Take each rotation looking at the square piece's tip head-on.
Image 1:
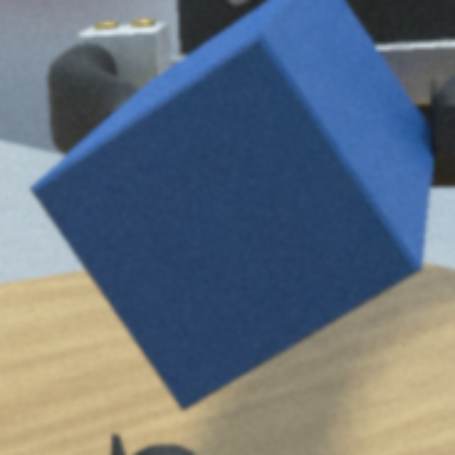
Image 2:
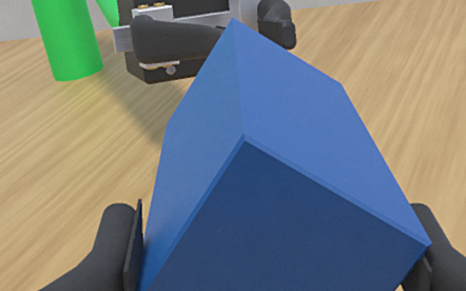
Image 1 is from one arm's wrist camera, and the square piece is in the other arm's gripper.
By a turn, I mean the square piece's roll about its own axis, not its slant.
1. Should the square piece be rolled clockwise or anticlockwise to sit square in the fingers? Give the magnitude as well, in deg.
31° clockwise
